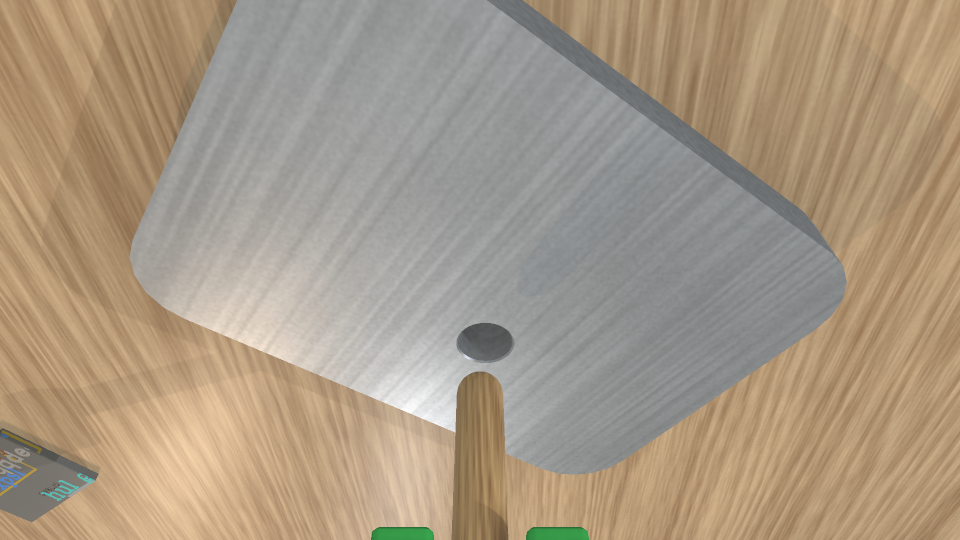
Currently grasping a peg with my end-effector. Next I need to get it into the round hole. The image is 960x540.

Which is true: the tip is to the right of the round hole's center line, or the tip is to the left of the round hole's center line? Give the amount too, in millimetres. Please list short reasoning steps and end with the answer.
Tip at (479, 377), round hole at (485, 343)
Gap along the axis ≈ 7.7 mm
Pushed straight in, it lands at (480, 343)
Its miss has a component of 5.2 px left
Scale that way ≈ 5.7 px/mm
Offset = 5.2 / 5.7 = 0.9 mm
Final answer: 0.9 mm left
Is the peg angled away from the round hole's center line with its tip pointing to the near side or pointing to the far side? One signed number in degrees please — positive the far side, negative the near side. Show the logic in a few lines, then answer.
Tip at (479, 377)
20 mm back along its center line: (479, 485)
If it were straight, that would be at (479, 485)
The difference has a component of 0.0 px to the near side
At about 3.89 px/mm, that's 0.0 / 3.89 = 0.0 mm
Its rear end leans asin(0.0 / 20) = 0° that way
Final answer: 0
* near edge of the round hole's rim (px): (485, 324)
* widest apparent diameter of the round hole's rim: 55 px
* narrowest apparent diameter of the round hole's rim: 38 px
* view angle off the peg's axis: 49°
